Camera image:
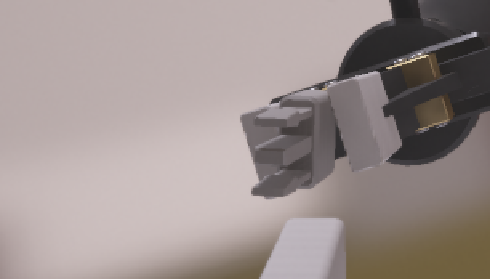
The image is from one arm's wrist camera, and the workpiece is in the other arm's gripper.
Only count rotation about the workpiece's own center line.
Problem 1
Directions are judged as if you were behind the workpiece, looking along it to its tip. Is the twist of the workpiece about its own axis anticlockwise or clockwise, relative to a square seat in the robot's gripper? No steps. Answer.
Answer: Anticlockwise

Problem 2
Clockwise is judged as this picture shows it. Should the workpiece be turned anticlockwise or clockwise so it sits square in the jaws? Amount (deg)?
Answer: 20 deg anticlockwise

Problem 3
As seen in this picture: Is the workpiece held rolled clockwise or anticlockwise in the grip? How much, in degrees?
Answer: 20 deg clockwise
